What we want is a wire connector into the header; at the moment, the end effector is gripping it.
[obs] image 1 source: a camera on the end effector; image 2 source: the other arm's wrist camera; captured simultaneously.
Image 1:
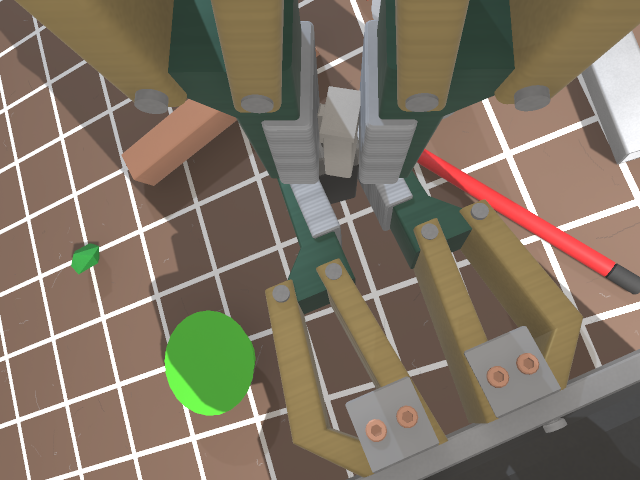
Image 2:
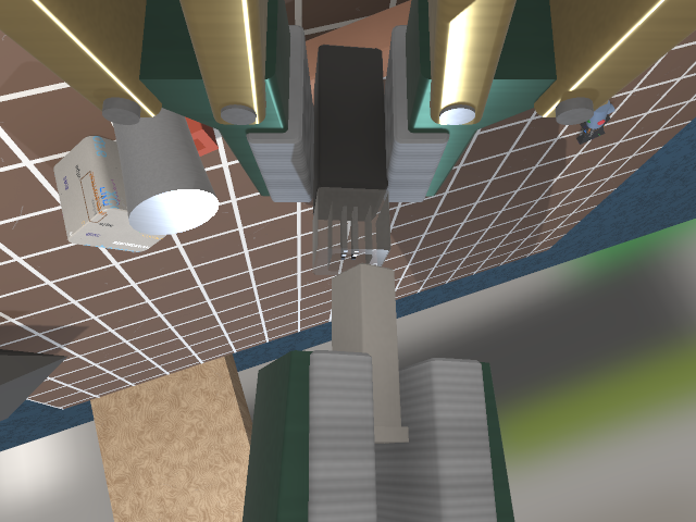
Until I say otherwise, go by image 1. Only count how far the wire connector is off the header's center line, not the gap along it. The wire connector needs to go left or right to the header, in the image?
Left
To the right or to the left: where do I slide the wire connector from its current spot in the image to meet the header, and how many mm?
To the left, 2 mm
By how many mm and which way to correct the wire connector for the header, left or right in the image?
2 mm left
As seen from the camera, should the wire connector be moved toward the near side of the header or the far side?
far
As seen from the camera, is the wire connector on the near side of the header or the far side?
near
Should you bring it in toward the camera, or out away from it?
Out away from it
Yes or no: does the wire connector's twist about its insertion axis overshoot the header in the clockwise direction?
Yes
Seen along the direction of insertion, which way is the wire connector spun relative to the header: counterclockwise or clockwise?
It's spun clockwise.
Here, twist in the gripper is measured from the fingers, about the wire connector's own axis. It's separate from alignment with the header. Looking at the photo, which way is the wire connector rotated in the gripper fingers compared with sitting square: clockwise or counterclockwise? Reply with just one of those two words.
clockwise
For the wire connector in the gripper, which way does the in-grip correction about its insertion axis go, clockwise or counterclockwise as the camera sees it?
counterclockwise
